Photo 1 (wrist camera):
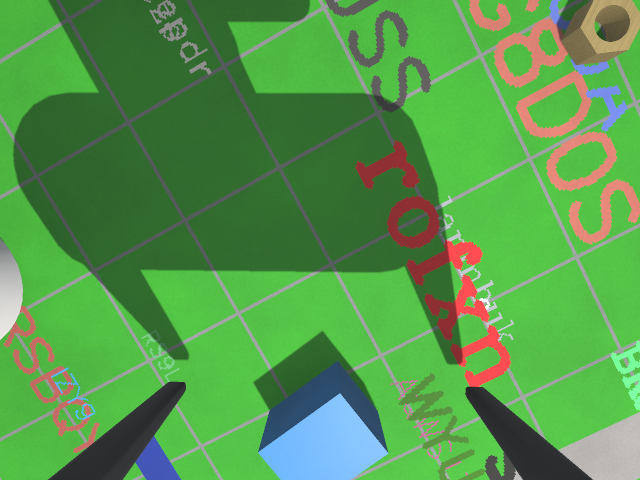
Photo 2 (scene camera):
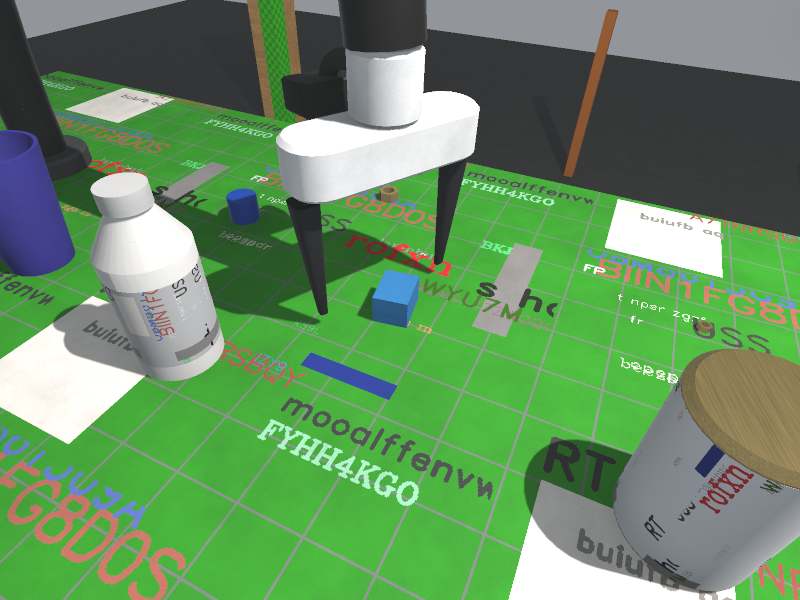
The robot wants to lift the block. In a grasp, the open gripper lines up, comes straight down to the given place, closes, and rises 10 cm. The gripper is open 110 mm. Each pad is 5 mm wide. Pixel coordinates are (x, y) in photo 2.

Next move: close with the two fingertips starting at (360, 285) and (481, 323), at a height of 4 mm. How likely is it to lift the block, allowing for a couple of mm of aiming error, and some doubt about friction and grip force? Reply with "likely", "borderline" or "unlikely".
likely
